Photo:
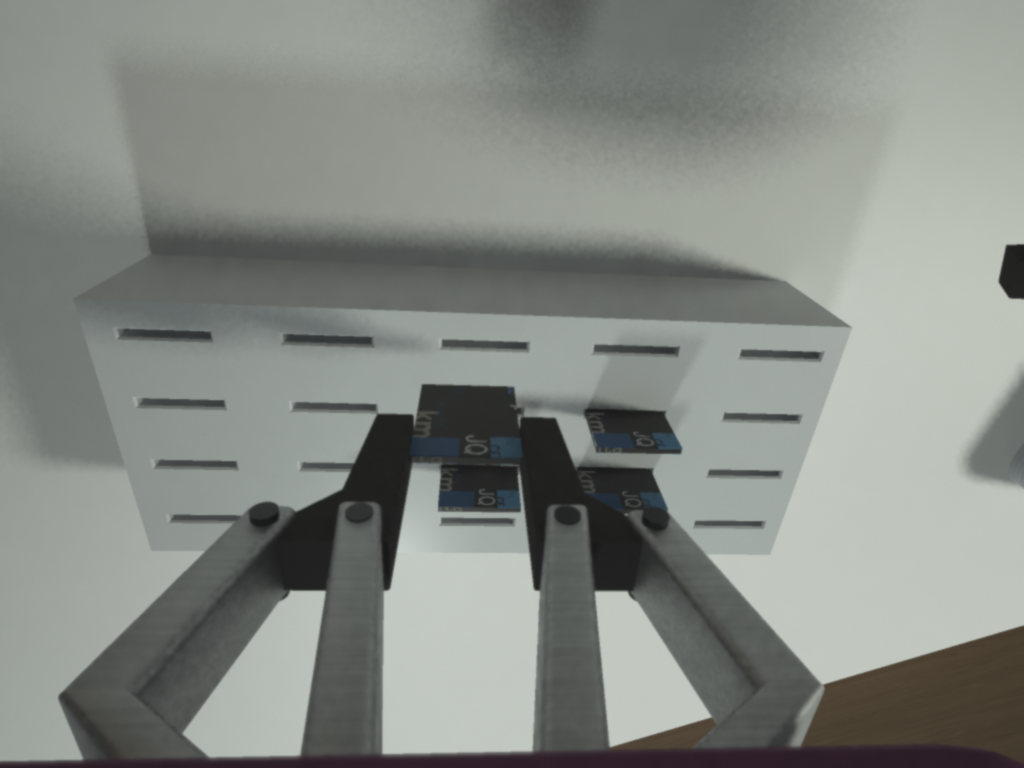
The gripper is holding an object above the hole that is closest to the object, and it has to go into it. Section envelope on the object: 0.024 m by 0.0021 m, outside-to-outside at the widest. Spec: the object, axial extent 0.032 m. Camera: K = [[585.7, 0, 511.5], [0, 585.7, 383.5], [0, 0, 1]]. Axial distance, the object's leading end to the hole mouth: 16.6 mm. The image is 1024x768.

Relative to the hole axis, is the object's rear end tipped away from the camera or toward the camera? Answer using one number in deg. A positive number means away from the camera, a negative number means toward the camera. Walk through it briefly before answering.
If it were straight, the object would be seen about 29° from end-on
It's seen about 29° from end-on
Its rear end leans 29 - 29 = 0°
Answer: 0

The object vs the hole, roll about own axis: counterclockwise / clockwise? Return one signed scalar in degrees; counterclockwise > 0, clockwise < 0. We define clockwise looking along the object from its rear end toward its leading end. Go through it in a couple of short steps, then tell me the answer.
Across its leading end, its midline runs from x=421, y=387 to x=514, y=389
Matched to the hole, that would run from x=421, y=387 to x=514, y=389
So it's rolled about 0°
Answer: 0

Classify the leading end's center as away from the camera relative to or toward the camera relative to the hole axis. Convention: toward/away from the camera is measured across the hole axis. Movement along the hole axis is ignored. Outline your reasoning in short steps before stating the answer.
Leading end at x=468, y=388, hole at x=484, y=345
Gap along the axis ≈ 16.6 mm
Pushed straight in, it lands at x=469, y=360
Its miss has a component of 15.1 px away from the camera
Scale that way ≈ 3.18 px/mm
Offset = 15.1 / 3.18 = 4.7 mm
Answer: Away

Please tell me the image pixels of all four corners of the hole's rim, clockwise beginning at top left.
x=441, y=340, x=527, y=342, x=526, y=350, x=441, y=347

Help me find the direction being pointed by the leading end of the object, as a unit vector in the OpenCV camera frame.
[-0.05, -0.48, 0.88]
